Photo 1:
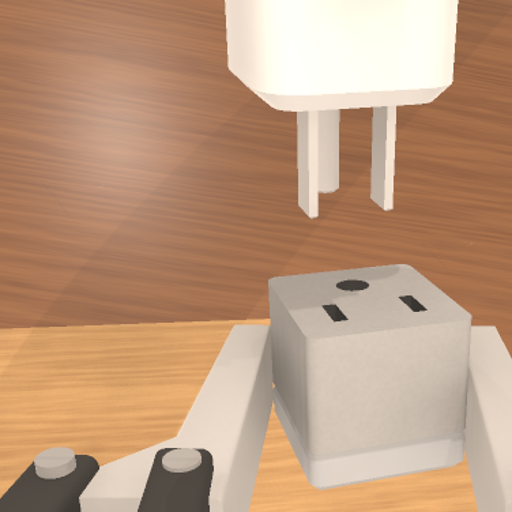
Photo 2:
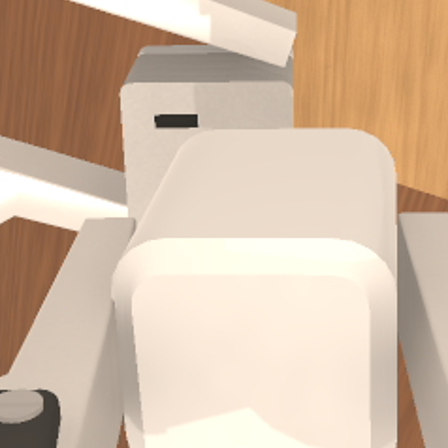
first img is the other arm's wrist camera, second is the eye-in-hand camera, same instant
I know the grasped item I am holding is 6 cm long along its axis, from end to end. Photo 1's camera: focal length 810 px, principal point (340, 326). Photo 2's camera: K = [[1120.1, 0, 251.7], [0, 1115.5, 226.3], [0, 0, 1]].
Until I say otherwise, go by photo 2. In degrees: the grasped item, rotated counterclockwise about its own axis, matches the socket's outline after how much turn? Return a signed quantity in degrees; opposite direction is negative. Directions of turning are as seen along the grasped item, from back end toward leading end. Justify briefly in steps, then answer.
Across its leading end, its midline runs from (244, 182) to (349, 182)
Matched to the socket, that would run from (244, 181) to (349, 183)
So it's rolled about 2° counterclockwise
=> -2
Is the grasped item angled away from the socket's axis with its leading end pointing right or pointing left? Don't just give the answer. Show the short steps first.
Leading end at (296, 182)
50 mm back along its center line: (262, 336)
If it were straight, that would be at (297, 339)
The difference has a component of 34.9 px left
At about 8.76 px/mm, that's 34.9 / 8.76 = 4.0 mm
Its back end leans asin(4.0 / 50) = 5° that way, so its leading end points right
=> Right
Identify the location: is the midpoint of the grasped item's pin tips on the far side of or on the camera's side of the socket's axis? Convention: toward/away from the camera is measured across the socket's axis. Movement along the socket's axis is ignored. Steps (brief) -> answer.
Photo 2: leading end at (296, 182), socket at (208, 157)
Photo 1: leading end at (335, 199), socket at (363, 297)
Let g be the gap along the axis, d the offset away from photo 2's camera, and s the offset to the right in photo 2
s ≈ 14.4 mm
In photo 2 it looks 1.0 mm out along the axis: 0.34 g + 0.93 d - 0.11 s = 1.0
In photo 1 it looks 16.5 mm out along the axis: 0.94 g + 0.07 d + 0.34 s = 16.5
Solving: g = 12.5 mm, d = -1.8 mm
=> Camera's side
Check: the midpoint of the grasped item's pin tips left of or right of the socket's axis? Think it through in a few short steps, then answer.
Leading end at (296, 182), socket at (208, 157)
Gap along the axis ≈ 12.5 mm
Pushed straight in, it lands at (296, 155)
Its miss has a component of 86.9 px right
Scale that way ≈ 6.04 px/mm
Offset = 86.9 / 6.04 = 14.4 mm
=> Right
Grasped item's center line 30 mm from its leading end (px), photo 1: (336, 11)
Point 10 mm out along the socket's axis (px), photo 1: (363, 236)
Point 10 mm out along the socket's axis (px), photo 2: (204, 178)
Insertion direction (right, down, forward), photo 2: [0.03, -0.39, 0.92]
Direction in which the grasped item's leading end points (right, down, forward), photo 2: [0.11, -0.39, 0.91]
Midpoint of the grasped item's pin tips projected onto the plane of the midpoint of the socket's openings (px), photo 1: (336, 269)
